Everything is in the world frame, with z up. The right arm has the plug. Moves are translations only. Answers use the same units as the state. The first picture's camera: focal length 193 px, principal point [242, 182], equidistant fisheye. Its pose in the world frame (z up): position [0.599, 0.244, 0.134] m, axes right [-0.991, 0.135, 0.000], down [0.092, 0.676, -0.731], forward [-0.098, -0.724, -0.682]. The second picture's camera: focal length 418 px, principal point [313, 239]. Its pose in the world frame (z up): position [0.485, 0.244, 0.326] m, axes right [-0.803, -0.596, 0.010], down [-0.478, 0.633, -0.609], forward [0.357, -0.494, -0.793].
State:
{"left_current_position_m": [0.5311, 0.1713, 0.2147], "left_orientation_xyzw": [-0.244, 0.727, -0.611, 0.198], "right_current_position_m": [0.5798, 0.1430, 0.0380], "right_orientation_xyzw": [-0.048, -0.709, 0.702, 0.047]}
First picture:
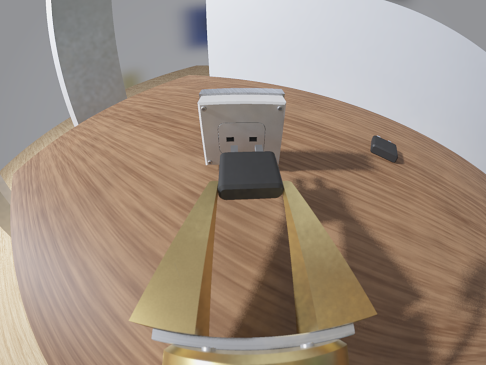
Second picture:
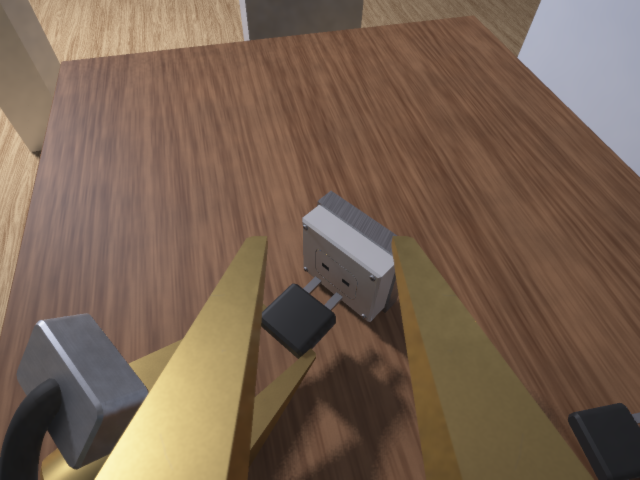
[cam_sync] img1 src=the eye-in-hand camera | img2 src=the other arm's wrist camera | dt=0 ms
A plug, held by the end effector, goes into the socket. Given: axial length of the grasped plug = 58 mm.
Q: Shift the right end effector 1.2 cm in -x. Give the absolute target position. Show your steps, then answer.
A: Now at [0.5798, 0.1430, 0.0380]
Move by [-0.0120, 0.0000, 0.0000]
x: 0.5798 - 0.0120 = 0.5678
y: 0.1430 + 0.0000 = 0.1430
z: 0.0380 + 0.0000 = 0.0380
=> [0.5678, 0.1430, 0.0380]
